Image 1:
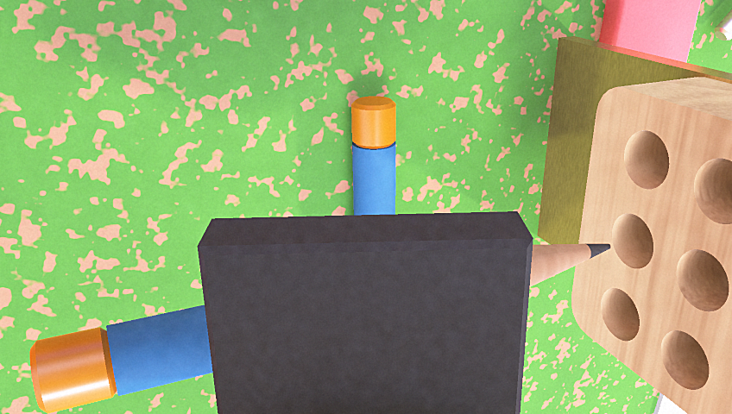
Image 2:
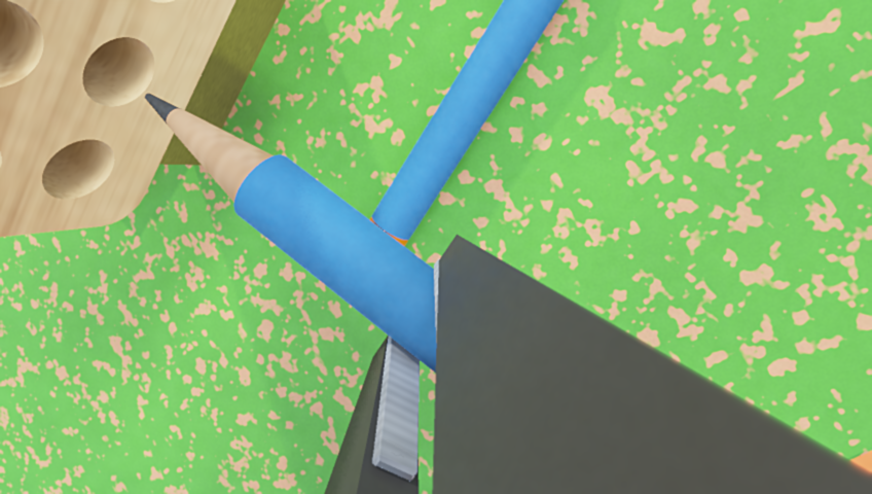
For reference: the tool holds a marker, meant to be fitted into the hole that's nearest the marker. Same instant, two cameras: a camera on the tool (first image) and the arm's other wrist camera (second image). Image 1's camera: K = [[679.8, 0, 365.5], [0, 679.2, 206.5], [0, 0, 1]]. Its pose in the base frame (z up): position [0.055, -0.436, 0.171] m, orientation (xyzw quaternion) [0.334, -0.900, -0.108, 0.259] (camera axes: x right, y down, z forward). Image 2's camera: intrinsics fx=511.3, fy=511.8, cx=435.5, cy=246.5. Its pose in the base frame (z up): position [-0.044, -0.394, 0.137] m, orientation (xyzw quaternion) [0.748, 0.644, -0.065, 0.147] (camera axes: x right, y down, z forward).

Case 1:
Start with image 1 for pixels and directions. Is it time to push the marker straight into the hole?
Yes. It's lined up and straight, so slide it straight in.
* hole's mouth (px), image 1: x=631, y=241
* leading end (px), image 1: x=608, y=246
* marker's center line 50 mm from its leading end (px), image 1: x=412, y=291
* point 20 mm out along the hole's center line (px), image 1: x=561, y=257
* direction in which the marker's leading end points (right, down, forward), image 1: [0.92, -0.16, 0.36]
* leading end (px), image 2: x=147, y=96
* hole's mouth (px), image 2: x=120, y=72
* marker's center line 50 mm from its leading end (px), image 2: x=376, y=274
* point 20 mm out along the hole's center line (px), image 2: x=204, y=138
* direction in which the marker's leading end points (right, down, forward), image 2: [-0.79, -0.59, 0.15]
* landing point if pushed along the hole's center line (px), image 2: x=118, y=73
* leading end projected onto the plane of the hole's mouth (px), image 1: x=632, y=240
